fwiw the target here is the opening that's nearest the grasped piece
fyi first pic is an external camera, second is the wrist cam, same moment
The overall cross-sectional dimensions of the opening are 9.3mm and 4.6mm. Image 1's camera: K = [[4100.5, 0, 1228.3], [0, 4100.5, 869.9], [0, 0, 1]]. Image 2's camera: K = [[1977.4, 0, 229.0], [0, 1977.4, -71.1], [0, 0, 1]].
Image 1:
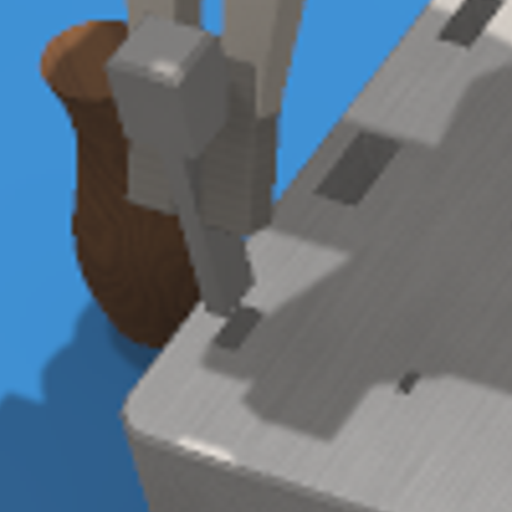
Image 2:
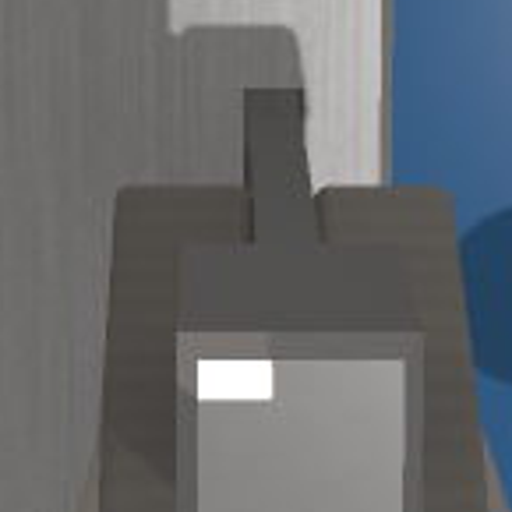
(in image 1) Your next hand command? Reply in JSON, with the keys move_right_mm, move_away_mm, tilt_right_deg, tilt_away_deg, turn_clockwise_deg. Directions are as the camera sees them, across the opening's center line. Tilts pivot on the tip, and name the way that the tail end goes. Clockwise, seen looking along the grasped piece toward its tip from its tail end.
{"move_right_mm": -0.2, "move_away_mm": -0.2, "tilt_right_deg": 0, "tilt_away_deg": 0, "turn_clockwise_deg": 0}
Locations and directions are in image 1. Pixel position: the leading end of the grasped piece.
x=231, y=297
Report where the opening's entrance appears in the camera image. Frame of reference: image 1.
x=238, y=327
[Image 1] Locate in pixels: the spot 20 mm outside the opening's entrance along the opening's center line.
x=213, y=235
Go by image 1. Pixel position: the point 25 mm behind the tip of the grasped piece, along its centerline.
x=197, y=178
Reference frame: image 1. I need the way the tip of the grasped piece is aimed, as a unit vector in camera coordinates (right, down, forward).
[0.00, 0.59, 0.81]
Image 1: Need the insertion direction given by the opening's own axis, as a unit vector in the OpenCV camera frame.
[-0.01, 0.59, 0.81]
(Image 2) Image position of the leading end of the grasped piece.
x=275, y=173
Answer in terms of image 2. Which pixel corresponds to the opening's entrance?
x=274, y=148
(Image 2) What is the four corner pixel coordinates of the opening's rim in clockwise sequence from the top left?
x=244, y=88, x=305, y=88, x=304, y=207, x=244, y=206
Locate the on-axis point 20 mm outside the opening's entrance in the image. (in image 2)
x=278, y=223
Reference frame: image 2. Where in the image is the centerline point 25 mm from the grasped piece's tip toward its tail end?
x=285, y=281
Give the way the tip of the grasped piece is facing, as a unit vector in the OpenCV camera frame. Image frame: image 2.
[0.00, -0.14, 0.99]
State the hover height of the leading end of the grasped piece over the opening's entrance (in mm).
6.4 mm
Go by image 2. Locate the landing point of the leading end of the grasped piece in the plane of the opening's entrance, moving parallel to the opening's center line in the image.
x=274, y=151
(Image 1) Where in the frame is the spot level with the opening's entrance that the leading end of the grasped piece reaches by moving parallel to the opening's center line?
x=239, y=326
